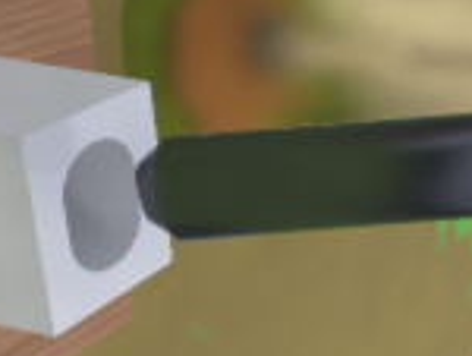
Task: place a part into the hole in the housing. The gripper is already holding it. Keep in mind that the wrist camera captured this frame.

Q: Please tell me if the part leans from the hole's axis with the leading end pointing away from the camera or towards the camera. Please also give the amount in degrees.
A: 9° towards
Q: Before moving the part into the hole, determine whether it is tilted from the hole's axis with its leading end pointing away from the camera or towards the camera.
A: Towards
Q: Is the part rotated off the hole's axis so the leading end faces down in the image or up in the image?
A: Down
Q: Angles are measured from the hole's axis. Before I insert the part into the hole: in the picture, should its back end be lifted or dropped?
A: Dropped
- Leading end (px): (148, 190)
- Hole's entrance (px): (103, 205)
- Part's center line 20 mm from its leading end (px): (287, 179)
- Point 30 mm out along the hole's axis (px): (288, 240)
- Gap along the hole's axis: 6.8 mm
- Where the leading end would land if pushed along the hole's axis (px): (107, 183)
